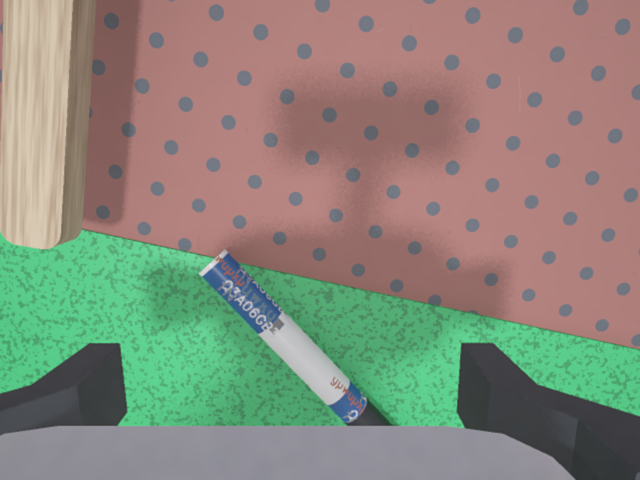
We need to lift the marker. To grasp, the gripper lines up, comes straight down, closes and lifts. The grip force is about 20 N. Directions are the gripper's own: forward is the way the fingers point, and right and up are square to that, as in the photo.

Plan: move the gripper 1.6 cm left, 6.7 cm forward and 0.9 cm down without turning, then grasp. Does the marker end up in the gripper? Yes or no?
No

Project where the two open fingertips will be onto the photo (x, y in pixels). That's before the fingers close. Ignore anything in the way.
(157, 319) and (375, 318)

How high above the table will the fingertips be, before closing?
1.5 cm

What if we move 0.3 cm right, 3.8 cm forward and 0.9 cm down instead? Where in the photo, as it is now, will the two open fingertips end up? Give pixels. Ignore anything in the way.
(179, 348) and (435, 348)

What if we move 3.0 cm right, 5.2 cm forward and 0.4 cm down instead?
(253, 323) and (492, 322)
